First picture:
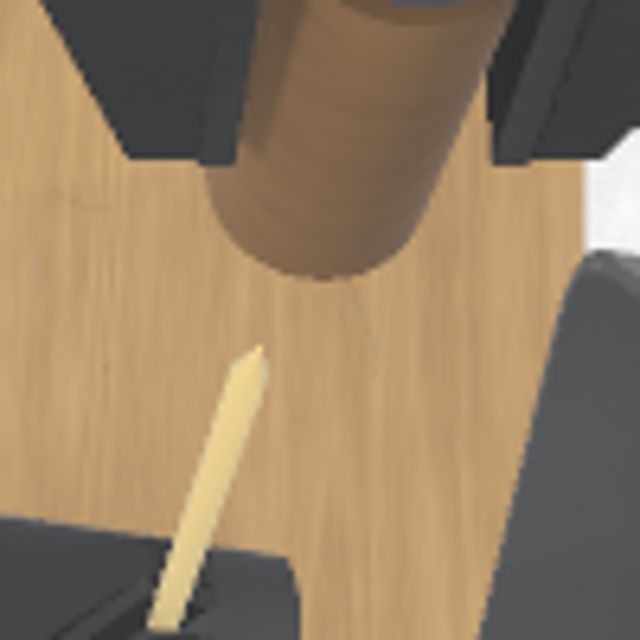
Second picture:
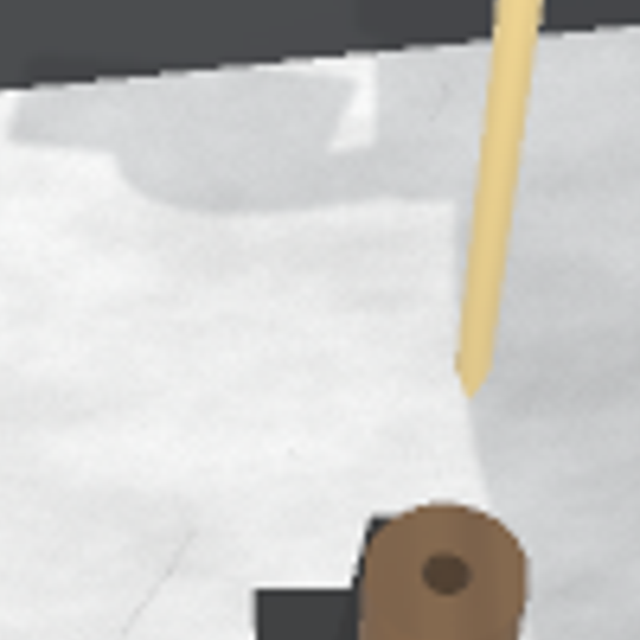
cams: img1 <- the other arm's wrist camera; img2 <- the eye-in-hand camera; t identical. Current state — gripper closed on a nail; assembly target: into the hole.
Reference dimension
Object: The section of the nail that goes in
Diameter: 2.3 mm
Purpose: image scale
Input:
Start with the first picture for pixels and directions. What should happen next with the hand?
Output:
It's lined up and straight, so slide it straight in.
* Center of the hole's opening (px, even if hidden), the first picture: [317, 178]
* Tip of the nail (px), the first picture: [257, 349]
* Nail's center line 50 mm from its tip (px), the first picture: [164, 621]
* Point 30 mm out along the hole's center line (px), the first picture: [237, 409]
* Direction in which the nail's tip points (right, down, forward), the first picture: [0.06, -0.27, -0.96]
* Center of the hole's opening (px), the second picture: [446, 572]
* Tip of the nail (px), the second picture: [469, 397]
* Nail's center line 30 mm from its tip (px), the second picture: [510, 76]
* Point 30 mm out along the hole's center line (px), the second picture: [479, 313]
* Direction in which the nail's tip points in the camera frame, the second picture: [-0.02, 0.56, 0.83]
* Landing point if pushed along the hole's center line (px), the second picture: [446, 572]
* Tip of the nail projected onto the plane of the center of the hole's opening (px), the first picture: [317, 178]
